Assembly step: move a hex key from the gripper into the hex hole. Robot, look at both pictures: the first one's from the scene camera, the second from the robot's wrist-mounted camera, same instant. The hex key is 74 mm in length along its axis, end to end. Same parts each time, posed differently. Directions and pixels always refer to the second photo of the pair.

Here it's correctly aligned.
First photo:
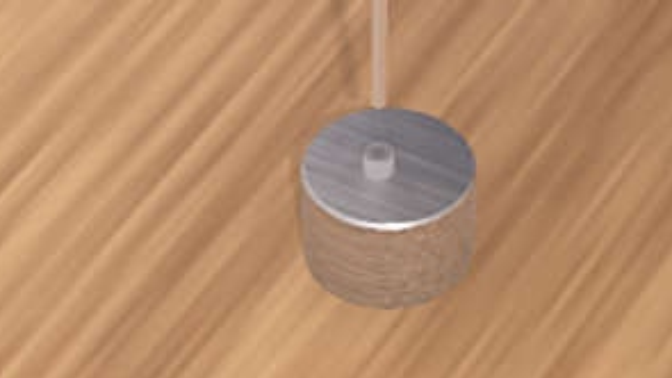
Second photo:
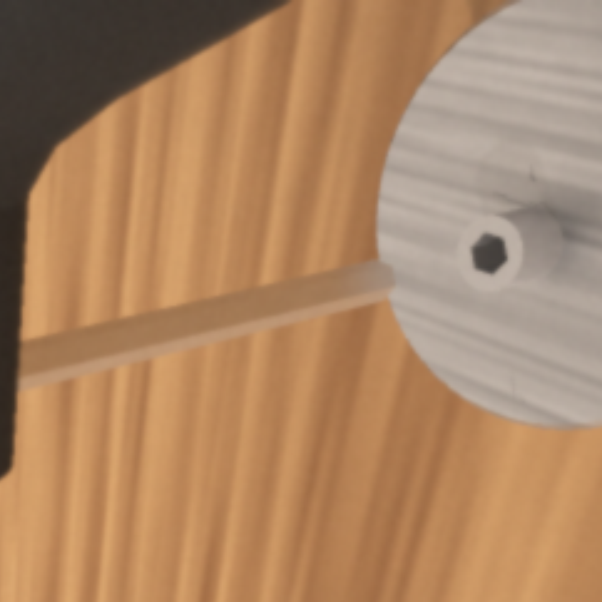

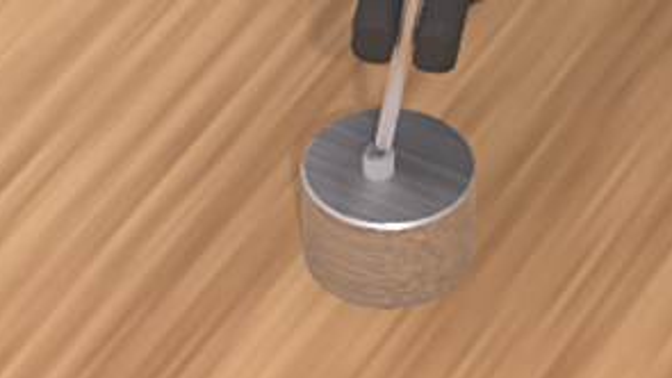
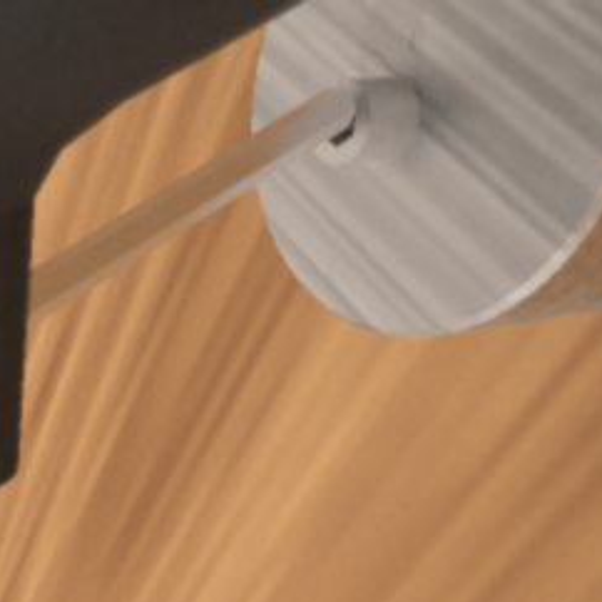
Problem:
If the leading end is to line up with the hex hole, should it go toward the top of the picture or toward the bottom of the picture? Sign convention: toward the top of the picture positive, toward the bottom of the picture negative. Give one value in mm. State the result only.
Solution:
-1
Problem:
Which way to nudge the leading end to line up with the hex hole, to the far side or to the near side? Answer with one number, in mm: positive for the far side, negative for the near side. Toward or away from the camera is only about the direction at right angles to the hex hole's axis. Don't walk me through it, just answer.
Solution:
1
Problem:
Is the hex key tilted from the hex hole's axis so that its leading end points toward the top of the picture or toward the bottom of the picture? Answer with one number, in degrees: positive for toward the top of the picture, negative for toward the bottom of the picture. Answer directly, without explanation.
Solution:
21
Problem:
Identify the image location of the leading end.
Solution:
x=340, y=106

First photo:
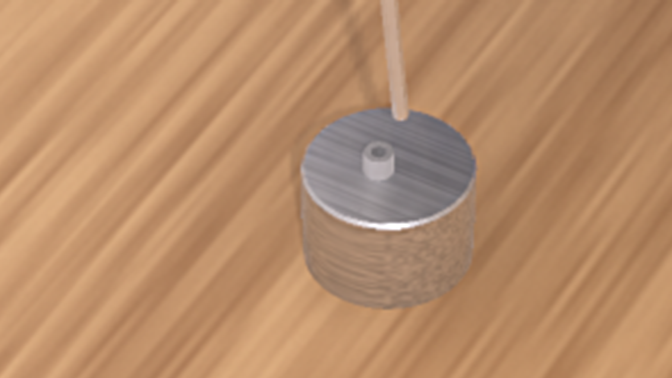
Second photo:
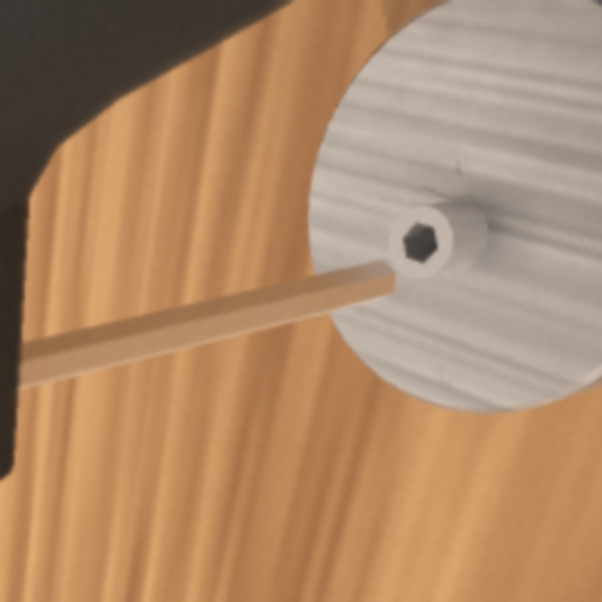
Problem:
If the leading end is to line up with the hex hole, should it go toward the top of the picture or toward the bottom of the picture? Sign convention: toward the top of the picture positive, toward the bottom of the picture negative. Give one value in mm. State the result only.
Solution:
2
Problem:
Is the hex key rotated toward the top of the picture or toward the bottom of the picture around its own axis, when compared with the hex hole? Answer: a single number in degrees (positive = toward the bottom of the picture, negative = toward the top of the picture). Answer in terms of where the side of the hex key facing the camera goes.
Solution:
23
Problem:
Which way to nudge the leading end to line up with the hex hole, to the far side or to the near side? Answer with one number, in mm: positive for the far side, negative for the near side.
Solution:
4
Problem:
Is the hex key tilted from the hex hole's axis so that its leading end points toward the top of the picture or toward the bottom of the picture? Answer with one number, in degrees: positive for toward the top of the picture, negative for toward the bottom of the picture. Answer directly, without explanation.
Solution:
1
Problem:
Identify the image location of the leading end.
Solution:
x=382, y=279

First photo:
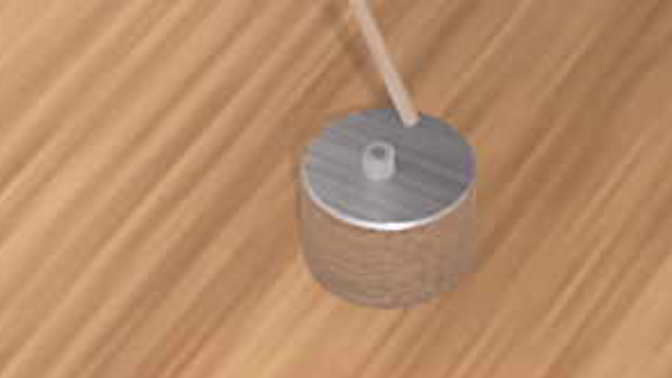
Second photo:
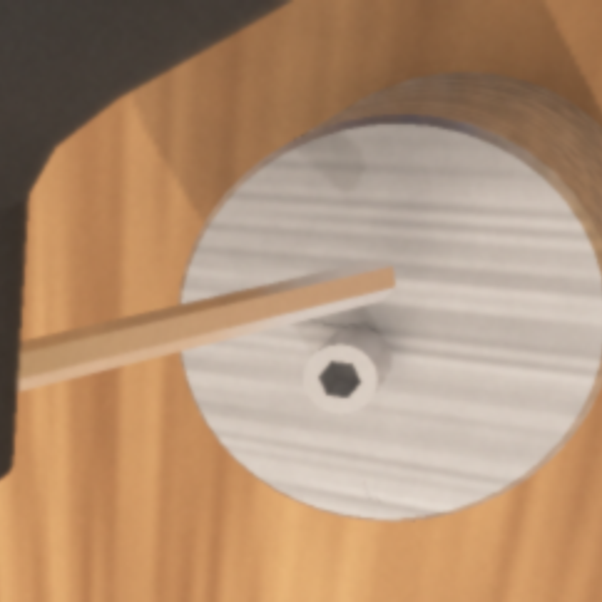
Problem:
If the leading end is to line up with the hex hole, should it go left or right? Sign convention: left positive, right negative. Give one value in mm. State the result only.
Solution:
2
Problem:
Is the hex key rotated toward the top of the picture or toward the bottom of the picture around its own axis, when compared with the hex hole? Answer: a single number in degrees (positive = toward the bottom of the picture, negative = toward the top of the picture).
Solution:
8
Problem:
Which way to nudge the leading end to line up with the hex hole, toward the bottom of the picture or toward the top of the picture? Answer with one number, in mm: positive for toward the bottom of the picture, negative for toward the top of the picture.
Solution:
9
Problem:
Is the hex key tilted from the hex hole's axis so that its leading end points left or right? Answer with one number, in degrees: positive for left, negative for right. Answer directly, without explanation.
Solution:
-28
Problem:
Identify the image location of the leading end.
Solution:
x=381, y=279
